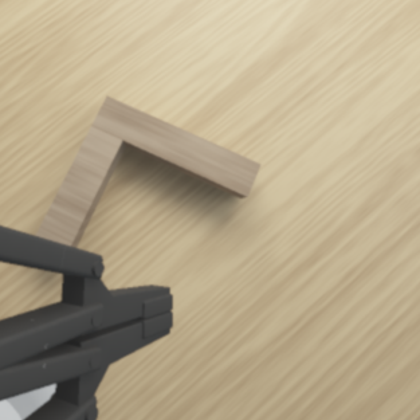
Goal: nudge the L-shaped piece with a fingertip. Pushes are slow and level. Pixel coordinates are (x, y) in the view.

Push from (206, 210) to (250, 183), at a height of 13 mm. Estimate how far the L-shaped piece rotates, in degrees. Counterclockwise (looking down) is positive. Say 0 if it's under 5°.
11
